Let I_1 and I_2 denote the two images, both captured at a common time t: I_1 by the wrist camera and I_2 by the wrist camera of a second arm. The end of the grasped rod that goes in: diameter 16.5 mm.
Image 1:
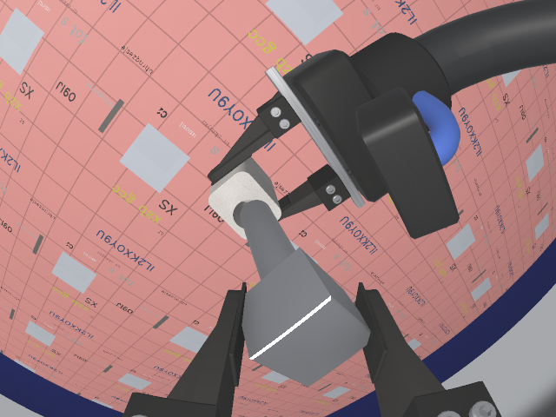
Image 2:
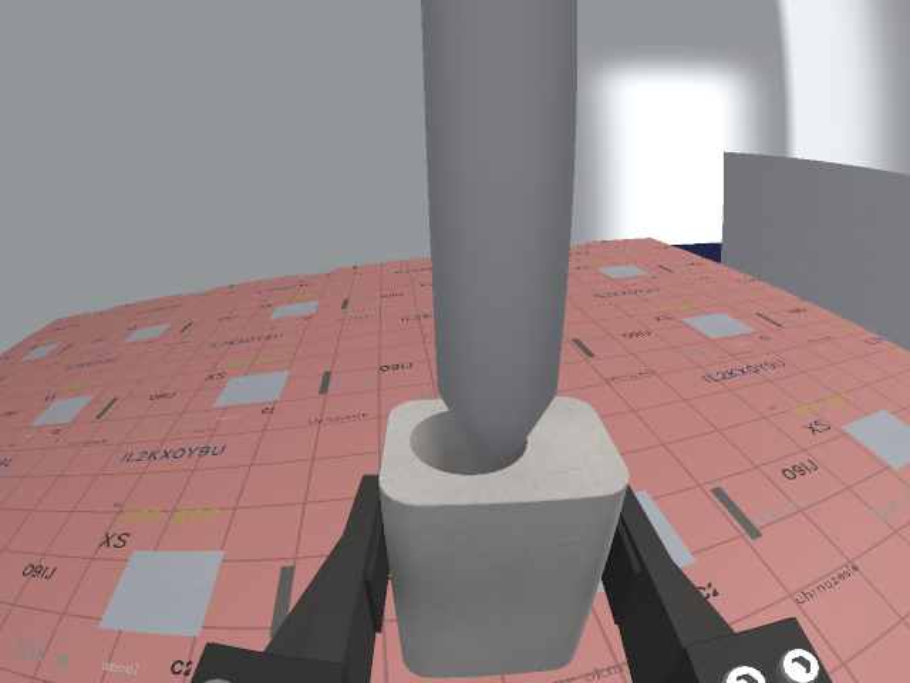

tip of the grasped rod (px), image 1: [252, 207]
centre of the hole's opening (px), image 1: [249, 214]
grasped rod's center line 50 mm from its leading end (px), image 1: [273, 253]
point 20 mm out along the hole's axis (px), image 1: [251, 232]
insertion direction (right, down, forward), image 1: [-0.13, -0.43, 0.89]
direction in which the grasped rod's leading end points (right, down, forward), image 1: [-0.24, -0.37, 0.90]
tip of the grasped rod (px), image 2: [495, 437]
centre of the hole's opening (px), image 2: [468, 438]
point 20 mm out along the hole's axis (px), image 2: [470, 322]
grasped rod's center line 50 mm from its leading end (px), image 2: [500, 69]
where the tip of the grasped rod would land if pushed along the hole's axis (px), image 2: [494, 456]
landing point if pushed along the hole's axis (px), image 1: [252, 205]

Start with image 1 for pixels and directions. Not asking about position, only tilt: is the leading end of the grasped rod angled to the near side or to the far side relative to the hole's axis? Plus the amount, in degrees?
far side, 2.6°

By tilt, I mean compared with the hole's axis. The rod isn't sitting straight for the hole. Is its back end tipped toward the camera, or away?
Toward

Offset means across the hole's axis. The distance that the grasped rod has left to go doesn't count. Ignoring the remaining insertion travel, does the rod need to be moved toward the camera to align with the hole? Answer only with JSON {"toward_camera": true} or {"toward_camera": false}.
{"toward_camera": false}

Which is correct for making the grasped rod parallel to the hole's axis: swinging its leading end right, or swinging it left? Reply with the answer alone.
right

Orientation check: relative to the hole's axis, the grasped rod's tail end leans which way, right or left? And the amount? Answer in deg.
right, 6.8°

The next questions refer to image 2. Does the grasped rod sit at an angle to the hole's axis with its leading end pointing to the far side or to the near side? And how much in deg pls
far side, 7.2°

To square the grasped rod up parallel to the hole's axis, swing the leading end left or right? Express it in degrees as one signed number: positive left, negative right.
+1.0

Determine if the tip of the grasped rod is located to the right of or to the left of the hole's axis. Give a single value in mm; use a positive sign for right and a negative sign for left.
+4

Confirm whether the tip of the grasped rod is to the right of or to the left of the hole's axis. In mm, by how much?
right, 4 mm
